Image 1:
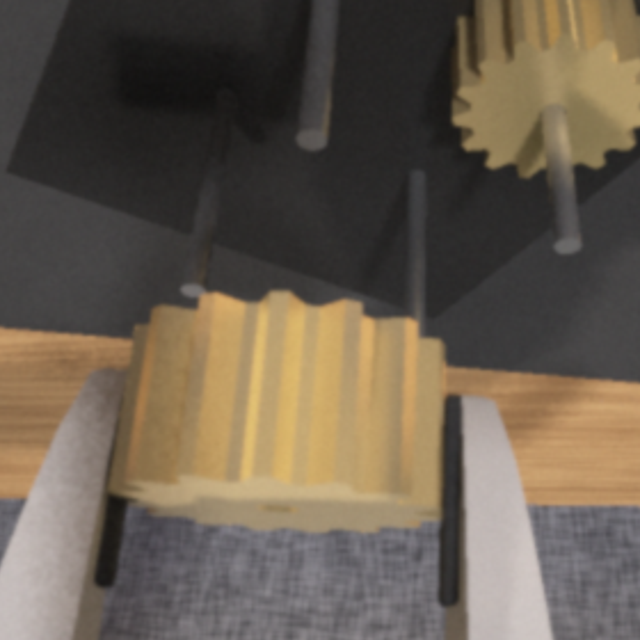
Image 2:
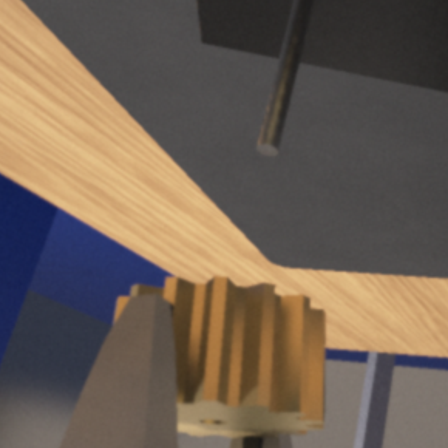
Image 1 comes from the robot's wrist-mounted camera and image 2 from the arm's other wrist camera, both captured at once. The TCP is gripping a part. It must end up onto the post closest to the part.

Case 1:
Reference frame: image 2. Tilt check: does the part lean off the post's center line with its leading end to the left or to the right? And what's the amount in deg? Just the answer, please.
left, 9 deg
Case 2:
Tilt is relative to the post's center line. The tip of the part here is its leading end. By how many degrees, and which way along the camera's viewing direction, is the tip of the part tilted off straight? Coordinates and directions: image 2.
5° away from the camera
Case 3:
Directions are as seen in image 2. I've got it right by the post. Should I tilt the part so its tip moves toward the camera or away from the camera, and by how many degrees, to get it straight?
Tip toward the camera, 5°
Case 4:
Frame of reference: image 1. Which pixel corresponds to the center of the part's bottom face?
[292, 350]
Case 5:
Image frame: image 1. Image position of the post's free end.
[311, 140]
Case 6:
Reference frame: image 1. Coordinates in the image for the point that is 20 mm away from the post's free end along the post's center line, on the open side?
[302, 236]
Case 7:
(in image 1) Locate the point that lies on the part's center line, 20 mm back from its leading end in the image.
[279, 495]
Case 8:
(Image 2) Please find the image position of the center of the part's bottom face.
[222, 315]
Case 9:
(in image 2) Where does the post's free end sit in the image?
[267, 150]
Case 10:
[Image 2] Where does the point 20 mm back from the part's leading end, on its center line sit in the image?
[214, 413]
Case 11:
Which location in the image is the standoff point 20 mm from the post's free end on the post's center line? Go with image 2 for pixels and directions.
[247, 228]
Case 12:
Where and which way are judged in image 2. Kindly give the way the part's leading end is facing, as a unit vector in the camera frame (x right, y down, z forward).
[0.04, -0.91, 0.41]
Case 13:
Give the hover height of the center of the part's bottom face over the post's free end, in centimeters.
4.03 cm
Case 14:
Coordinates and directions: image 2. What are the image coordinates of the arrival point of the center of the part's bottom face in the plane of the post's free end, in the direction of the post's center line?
[264, 149]
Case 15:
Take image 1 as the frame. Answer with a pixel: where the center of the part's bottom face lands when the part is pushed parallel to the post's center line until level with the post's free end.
[313, 137]
